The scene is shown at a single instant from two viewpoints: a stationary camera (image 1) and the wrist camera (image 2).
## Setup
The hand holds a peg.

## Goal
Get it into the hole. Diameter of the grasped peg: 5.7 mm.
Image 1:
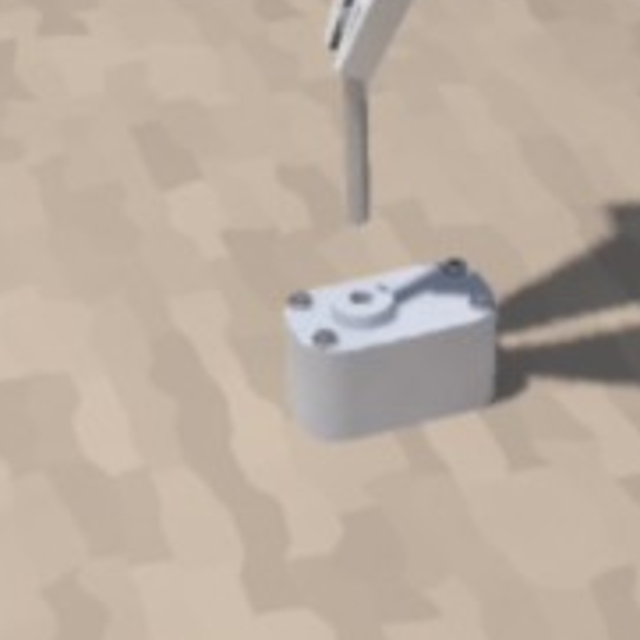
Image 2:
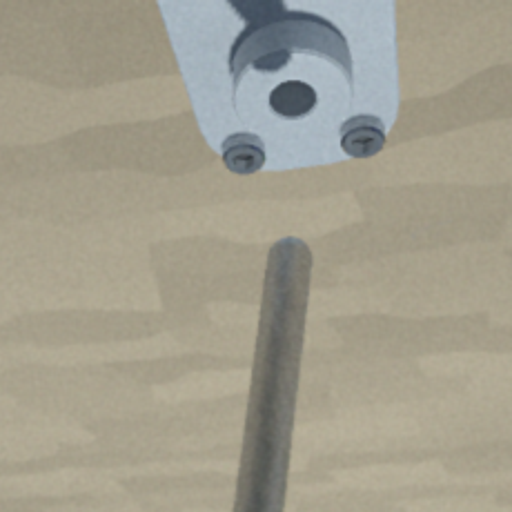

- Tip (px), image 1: (358, 224)
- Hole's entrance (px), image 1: (361, 296)
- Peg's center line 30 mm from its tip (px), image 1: (355, 111)
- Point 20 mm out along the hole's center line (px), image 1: (361, 230)
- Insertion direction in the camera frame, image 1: [0.06, 0.79, 0.61]
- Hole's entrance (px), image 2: (292, 100)
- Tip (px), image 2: (292, 241)
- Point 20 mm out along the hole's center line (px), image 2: (295, 229)
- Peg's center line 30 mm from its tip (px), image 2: (264, 462)
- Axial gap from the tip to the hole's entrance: 21.5 mm
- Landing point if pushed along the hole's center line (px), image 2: (289, 103)
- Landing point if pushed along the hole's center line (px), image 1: (359, 296)

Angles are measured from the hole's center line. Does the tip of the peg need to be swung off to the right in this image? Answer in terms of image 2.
No.

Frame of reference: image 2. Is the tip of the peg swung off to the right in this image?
Yes.

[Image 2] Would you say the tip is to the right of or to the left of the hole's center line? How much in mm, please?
Left, 0.4 mm

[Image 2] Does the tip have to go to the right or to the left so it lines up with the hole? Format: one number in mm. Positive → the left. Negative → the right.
-0.4
